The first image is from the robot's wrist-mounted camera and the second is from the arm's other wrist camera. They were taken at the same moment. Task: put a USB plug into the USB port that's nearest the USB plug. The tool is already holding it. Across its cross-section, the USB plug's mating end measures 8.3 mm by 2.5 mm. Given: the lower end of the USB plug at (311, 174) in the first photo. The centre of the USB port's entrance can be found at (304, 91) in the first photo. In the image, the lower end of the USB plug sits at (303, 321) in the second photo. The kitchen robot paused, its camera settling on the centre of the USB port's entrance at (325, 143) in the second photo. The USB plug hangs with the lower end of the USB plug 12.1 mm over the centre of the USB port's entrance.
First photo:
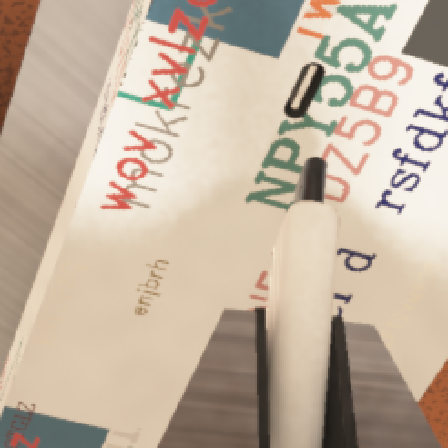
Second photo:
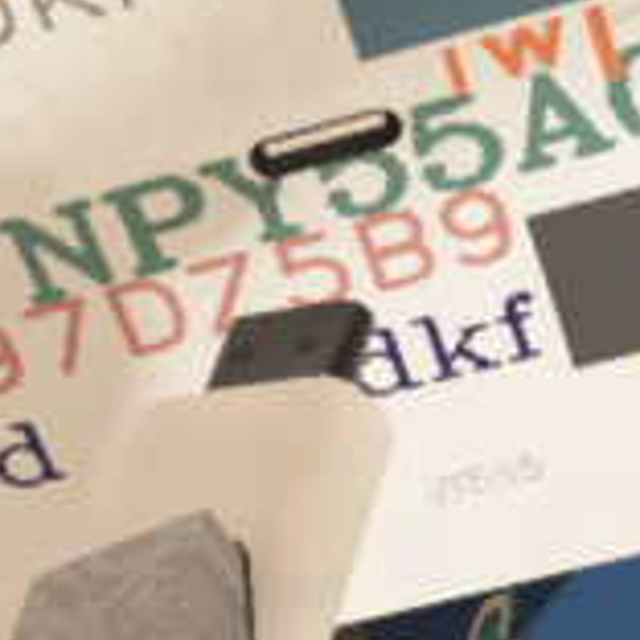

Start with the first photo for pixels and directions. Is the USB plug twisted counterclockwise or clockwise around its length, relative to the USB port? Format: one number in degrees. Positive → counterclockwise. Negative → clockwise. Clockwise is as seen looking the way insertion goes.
10

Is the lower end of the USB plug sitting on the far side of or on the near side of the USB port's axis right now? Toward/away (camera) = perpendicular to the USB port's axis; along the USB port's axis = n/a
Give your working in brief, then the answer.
The first photo: leading end at (311, 174), USB port at (304, 91)
The second photo: leading end at (303, 321), USB port at (325, 143)
Let g be the gap along the axis, d the offset away from the first photo's camera, and s the offset to the right in the first photo
s ≈ 0.0 mm
In the first photo it looks 9.4 mm out along the axis: 0.59 g + 0.81 d = 9.4
In the second photo it looks -2.3 mm across the axis (right is positive): -0.81 d + 0.59 s = -2.3
Solving: g = 12.0 mm, d = 2.8 mm
Final answer: far side

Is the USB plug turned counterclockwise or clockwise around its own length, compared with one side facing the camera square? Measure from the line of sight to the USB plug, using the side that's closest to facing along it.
clockwise

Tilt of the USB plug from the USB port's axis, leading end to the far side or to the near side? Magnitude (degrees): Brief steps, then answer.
Leading end at (311, 174)
20 mm back along its center line: (294, 345)
If it were straight, that would be at (322, 309)
The difference has a component of 43.5 px to the far side
At about 7.01 px/mm, that's 43.5 / 7.01 = 6.2 mm
Its rear end leans asin(6.2 / 20) = 18° that way, so its leading end points to the near side
Final answer: near side, 18°

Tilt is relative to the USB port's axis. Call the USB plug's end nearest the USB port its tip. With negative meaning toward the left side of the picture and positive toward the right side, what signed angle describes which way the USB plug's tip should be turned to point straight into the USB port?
-9°

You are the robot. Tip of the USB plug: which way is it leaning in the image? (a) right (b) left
a
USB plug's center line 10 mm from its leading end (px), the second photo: (247, 470)
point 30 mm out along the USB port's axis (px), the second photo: (380, 559)
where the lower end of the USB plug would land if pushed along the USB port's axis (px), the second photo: (287, 172)
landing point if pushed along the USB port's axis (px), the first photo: (305, 109)

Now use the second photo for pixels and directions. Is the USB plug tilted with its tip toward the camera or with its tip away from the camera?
It's tilted 4° with its tip toward the camera.

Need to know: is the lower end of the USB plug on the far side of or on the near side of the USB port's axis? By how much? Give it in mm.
far side, 1.7 mm
